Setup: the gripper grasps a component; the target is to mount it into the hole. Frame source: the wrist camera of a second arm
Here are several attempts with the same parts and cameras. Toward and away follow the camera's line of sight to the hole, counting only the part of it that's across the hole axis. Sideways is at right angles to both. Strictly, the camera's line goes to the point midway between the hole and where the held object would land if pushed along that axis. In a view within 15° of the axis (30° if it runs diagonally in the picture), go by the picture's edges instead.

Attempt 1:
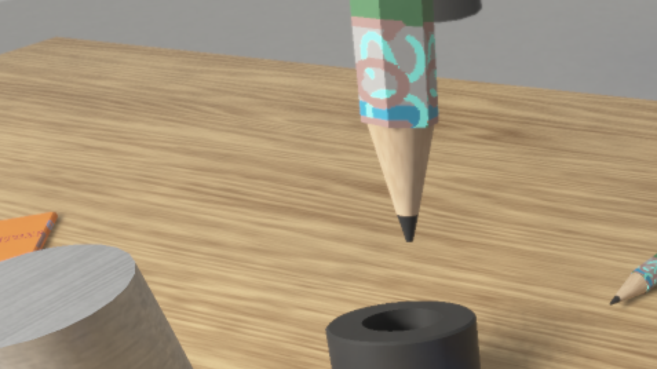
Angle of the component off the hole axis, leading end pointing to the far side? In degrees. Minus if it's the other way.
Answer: 7

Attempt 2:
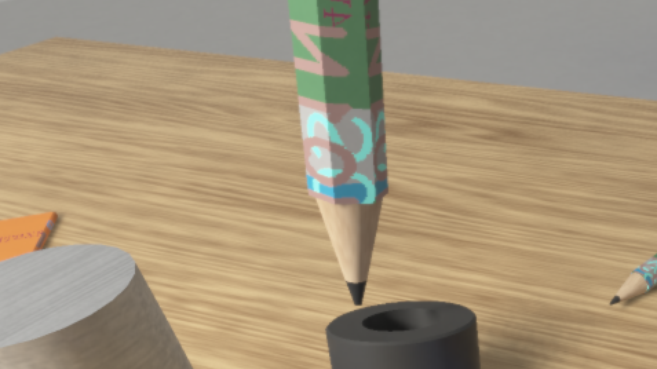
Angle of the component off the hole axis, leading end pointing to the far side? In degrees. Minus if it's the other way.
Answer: 10

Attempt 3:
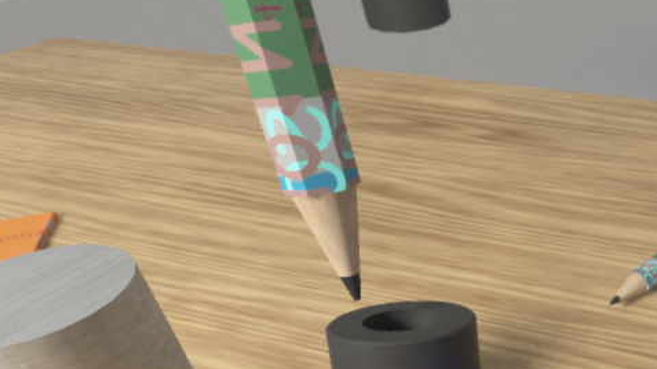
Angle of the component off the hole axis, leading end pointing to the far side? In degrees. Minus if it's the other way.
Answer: 3
